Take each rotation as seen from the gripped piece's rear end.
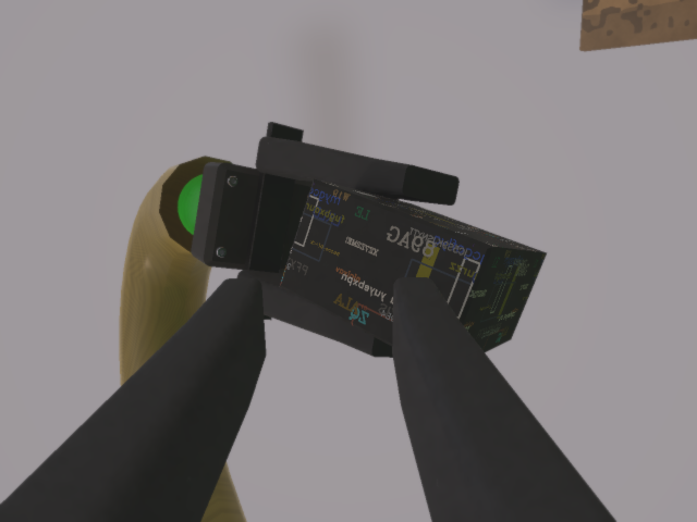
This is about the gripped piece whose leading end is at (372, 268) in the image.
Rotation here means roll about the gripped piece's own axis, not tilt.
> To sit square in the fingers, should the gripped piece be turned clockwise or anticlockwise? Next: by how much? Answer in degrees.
clockwise, 10°
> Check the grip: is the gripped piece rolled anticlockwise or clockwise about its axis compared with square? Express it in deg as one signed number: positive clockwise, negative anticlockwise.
-10
